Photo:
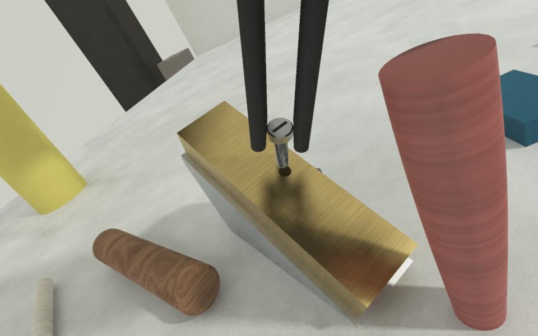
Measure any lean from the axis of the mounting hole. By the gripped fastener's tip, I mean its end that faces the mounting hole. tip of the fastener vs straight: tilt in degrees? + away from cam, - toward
+2°
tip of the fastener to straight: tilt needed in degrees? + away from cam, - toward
-2°
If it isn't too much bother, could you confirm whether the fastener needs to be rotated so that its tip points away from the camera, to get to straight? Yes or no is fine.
No
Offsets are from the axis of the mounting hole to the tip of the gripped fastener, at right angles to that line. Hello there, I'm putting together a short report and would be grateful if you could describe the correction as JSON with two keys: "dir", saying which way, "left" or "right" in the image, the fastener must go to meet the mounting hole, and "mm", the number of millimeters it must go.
{"dir": "right", "mm": 0.8}
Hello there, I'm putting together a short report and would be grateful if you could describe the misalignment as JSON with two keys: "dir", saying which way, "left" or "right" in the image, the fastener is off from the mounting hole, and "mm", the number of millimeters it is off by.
{"dir": "left", "mm": 0.8}
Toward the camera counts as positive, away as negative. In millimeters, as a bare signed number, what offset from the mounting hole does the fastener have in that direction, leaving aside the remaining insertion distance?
-3.8
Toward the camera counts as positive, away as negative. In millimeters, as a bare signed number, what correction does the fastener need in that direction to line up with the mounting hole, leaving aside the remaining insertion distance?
3.8
